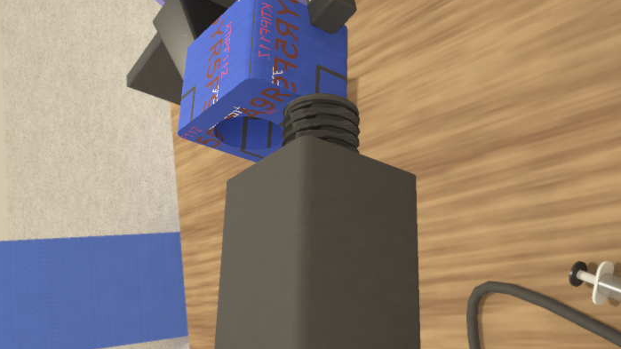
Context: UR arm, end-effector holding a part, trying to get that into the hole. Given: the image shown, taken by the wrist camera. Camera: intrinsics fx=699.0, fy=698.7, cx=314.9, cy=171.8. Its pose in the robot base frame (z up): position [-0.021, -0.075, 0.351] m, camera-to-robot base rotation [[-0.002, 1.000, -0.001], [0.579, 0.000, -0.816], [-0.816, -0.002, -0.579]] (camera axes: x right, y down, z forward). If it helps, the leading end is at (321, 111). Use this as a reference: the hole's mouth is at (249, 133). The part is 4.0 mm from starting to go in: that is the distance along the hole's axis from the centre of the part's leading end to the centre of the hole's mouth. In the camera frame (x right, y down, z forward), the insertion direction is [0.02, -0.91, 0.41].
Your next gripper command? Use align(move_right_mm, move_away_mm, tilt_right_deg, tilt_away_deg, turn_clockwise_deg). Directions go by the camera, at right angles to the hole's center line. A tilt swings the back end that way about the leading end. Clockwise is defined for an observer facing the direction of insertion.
align(-15.5, 19.4, 0, 0, 0)
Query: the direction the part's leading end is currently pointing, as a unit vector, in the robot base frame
[-0.91, -0.33, -0.26]
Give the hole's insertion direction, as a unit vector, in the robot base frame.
[-0.91, -0.32, -0.26]
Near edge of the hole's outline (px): (248, 116)
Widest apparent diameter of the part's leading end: 70 px
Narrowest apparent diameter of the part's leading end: 35 px
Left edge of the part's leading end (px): (286, 109)
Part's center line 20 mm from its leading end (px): (319, 201)
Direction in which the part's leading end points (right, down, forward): [0.03, -0.91, 0.42]
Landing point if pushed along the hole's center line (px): (321, 94)
